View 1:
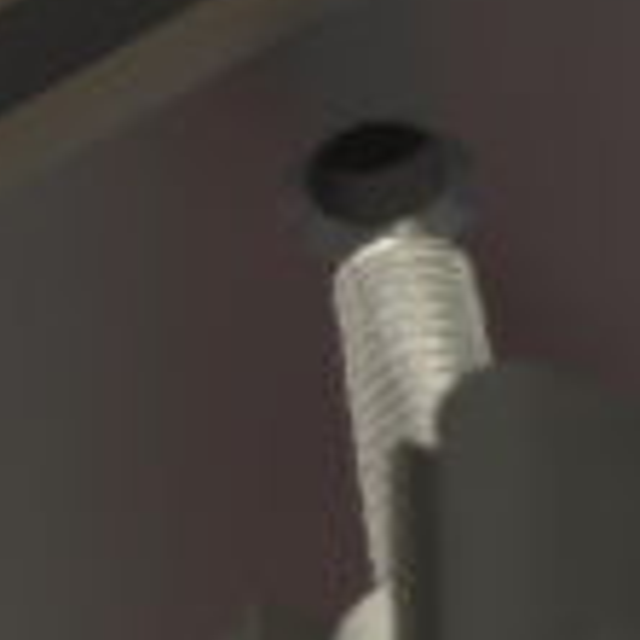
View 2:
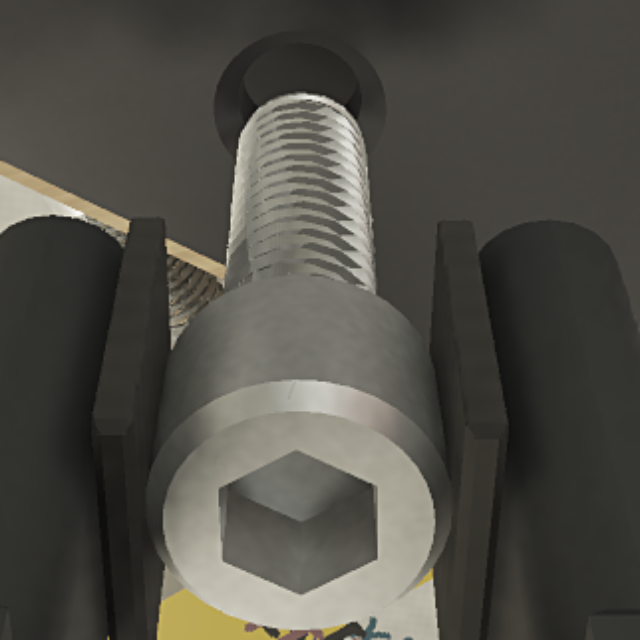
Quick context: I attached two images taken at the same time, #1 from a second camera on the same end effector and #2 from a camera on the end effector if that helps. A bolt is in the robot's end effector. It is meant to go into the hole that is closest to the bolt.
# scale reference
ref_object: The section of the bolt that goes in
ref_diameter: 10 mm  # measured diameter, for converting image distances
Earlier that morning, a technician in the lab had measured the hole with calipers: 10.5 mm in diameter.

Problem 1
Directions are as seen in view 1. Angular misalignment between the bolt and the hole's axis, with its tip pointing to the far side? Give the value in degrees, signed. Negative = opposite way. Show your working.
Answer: Tip at [403, 280]
10 mm back along its center line: [422, 392]
If it were straight, that would be at [422, 392]
The difference has a component of 0.0 px to the near side
At about 9.58 px/mm, that's 0.0 / 9.58 = 0.0 mm
Its back end leans asin(0.0 / 10) = 0° that way
Final answer: 0

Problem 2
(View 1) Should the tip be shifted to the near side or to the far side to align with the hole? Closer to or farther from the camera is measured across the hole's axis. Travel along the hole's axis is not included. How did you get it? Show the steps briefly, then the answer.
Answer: View 1: tip at [403, 280], hole at [381, 195]
View 2: tip at [301, 147], hole at [299, 110]
Let g be the gap along the axis, d the offset away from view 1's camera, and s the offset to the right in view 1
s ≈ 0.5 mm
In view 1 it looks 6.0 mm out along the axis: 0.71 g + 0.71 d = 6.0
In view 2 it looks 2.8 mm out along the axis: 0.45 g - 0.56 d - 0.69 s = 2.8
Solving: g = 7.8 mm, d = 0.7 mm
Final answer: Near side
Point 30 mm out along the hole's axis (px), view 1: [439, 538]
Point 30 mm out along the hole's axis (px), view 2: [297, 331]
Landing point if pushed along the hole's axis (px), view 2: [302, 101]
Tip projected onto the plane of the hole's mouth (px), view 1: [389, 200]
